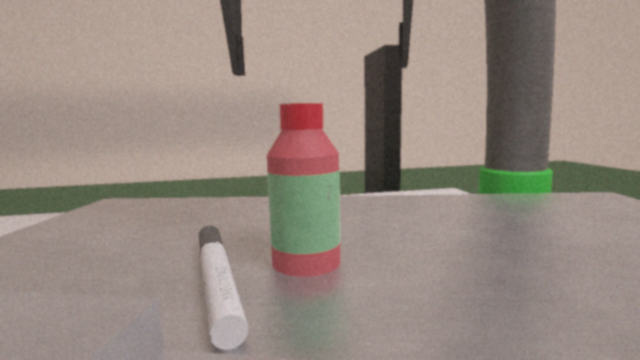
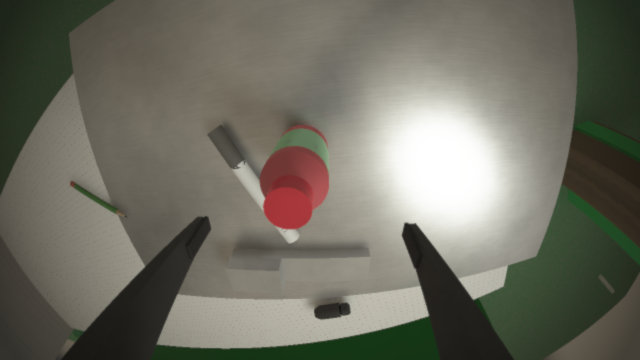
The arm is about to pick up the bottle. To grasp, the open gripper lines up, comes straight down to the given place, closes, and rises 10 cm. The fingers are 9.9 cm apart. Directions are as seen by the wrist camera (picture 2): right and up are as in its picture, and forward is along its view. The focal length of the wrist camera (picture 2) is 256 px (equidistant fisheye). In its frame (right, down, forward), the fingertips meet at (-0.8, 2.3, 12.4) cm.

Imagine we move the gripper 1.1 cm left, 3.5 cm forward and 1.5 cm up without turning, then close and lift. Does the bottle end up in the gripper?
Yes.

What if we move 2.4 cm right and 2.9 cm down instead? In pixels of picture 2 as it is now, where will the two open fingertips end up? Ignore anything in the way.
(256, 277) and (440, 277)

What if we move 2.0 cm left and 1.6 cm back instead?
(162, 225) and (370, 237)
